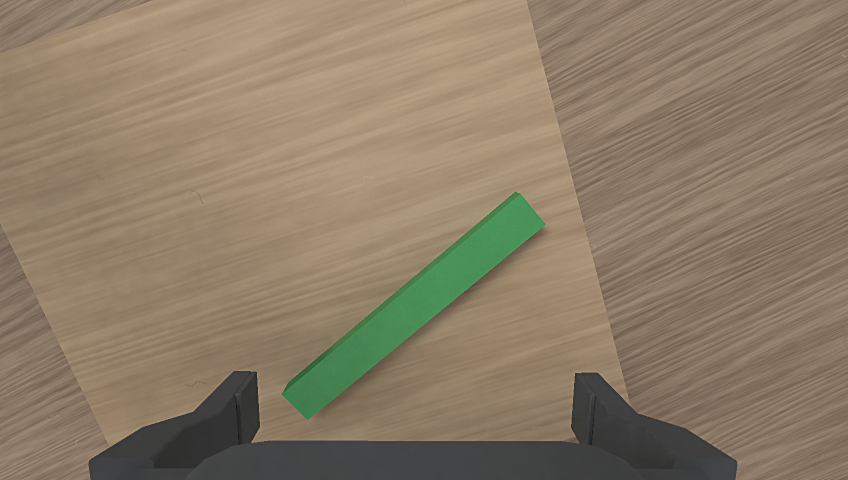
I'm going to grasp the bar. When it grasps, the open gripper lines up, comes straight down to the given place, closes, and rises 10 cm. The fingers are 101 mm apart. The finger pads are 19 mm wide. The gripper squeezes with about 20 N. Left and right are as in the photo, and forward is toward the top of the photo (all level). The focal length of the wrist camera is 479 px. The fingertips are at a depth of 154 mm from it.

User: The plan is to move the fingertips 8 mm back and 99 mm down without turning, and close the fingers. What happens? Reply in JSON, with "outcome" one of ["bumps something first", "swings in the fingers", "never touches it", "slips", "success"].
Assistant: {"outcome": "never touches it"}

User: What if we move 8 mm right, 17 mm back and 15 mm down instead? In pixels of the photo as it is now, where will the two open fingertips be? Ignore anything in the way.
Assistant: [298, 421] and [580, 422]

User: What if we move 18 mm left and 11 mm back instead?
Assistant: [204, 430] and [514, 431]

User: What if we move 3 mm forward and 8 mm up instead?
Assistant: [249, 405] and [581, 406]
